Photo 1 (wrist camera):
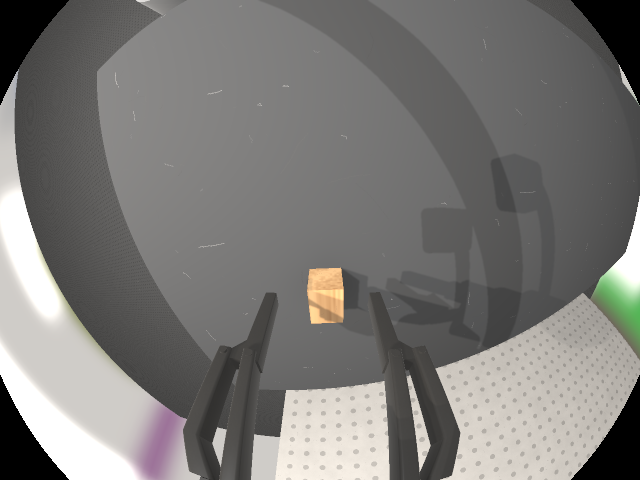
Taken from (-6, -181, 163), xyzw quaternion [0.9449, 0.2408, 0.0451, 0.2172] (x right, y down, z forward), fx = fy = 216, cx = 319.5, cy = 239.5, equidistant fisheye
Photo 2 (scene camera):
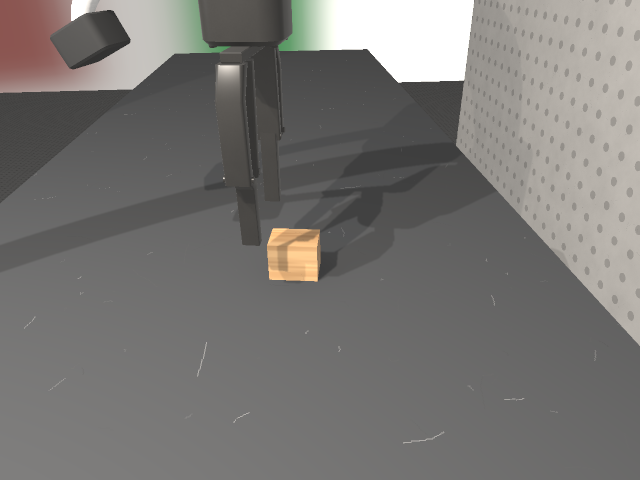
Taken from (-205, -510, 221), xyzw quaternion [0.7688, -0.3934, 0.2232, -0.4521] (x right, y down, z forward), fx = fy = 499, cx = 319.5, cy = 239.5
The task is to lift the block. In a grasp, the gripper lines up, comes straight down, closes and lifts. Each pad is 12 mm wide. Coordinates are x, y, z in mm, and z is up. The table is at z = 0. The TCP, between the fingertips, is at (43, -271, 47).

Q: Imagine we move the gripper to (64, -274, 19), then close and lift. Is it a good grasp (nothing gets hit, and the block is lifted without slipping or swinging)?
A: Yes.

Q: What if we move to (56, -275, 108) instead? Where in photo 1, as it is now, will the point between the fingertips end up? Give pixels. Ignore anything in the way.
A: (339, 384)

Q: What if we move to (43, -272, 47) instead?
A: (322, 300)
